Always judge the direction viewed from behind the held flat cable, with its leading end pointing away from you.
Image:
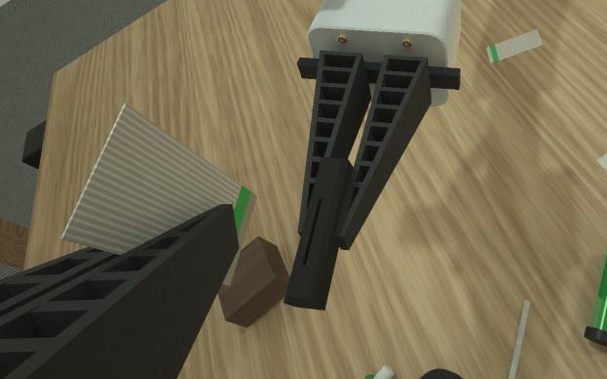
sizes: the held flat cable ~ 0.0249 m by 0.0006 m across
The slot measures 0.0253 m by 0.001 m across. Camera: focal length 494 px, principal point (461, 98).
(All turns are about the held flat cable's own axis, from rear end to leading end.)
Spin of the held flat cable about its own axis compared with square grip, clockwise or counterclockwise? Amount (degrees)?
8° clockwise
